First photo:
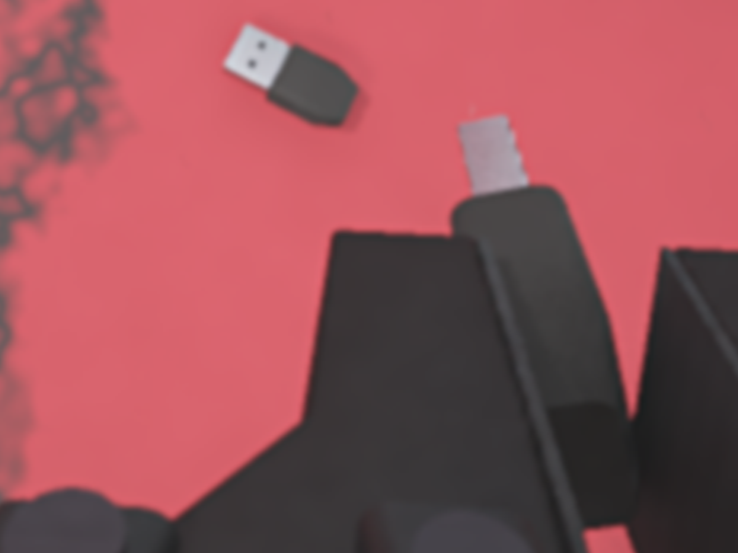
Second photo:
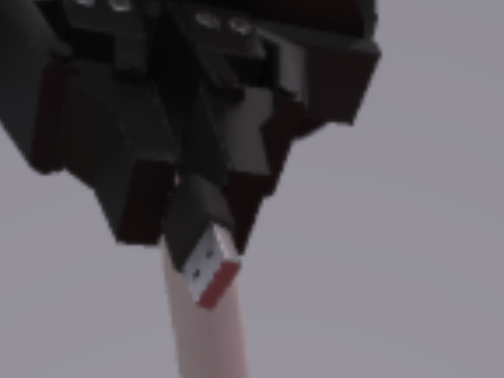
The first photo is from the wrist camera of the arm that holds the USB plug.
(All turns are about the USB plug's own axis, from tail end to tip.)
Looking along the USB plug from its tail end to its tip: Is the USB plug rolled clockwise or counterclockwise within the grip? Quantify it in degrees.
Counterclockwise, 17°
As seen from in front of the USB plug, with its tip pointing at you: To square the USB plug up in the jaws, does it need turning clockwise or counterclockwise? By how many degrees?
Counterclockwise, 17°
